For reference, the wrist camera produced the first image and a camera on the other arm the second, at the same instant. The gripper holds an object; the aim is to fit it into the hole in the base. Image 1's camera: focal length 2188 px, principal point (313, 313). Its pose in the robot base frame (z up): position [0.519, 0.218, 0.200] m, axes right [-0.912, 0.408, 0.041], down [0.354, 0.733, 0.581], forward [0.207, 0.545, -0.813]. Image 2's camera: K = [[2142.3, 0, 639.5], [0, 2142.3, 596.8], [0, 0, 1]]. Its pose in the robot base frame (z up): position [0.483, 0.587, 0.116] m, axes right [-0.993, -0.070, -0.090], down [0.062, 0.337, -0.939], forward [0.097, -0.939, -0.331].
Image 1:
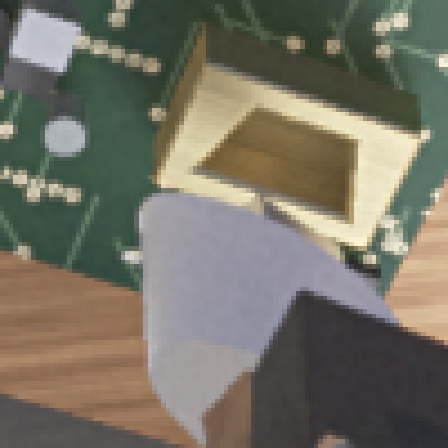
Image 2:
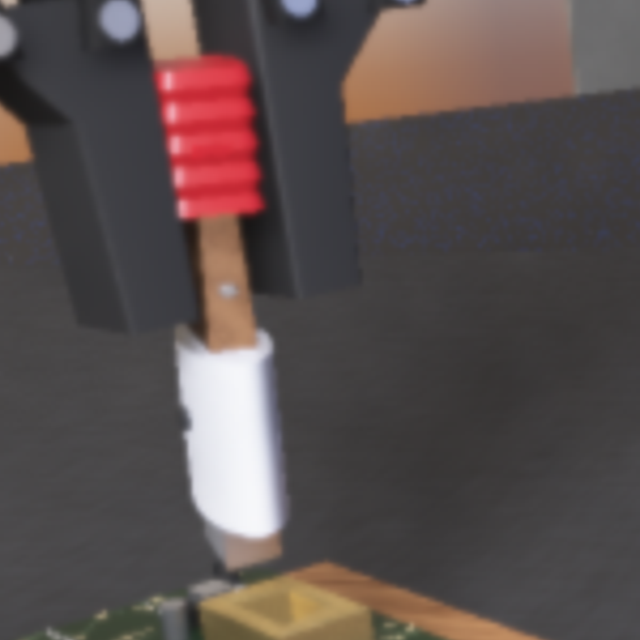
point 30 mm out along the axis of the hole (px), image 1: (299, 350)
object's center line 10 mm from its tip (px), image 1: (282, 308)
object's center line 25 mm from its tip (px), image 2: (225, 366)
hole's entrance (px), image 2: (282, 603)
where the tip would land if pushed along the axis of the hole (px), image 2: (255, 612)
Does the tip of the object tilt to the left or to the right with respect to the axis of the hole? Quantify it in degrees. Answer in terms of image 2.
2.6° left
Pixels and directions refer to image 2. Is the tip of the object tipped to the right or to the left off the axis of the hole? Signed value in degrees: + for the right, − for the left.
-2.6
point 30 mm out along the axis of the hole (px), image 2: (248, 387)
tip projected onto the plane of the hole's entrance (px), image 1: (270, 194)
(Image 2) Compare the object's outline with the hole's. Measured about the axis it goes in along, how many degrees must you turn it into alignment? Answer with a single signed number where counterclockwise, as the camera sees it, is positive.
+17.9 degrees
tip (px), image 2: (245, 550)
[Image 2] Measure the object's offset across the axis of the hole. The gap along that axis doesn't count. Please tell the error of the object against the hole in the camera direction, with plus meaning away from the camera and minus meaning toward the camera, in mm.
-1.8 mm
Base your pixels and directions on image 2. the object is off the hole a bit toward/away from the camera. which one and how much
toward, 1.8 mm
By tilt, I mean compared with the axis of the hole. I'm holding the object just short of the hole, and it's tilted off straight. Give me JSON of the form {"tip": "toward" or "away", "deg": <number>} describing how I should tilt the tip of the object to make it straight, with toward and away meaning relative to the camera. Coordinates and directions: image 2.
{"tip": "toward", "deg": 1.9}
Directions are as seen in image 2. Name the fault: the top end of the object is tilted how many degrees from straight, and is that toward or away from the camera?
1.9 degrees toward the camera
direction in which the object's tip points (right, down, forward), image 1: [-0.10, -0.58, 0.81]
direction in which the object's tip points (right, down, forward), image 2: [0.04, 0.93, 0.35]
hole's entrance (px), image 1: (288, 160)
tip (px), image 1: (273, 246)
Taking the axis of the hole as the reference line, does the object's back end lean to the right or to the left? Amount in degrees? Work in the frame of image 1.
3.2° right
